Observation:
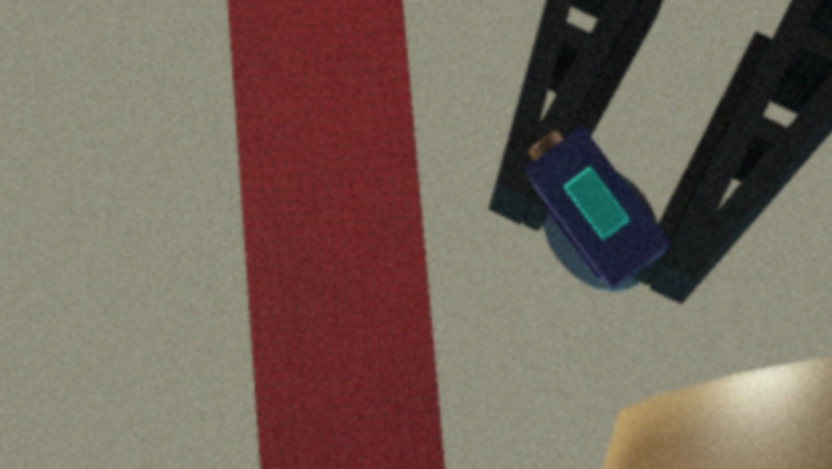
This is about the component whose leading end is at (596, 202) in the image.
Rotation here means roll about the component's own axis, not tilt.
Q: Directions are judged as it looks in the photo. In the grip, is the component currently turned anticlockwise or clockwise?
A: clockwise
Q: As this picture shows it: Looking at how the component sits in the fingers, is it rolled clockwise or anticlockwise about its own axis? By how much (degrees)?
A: 27° clockwise
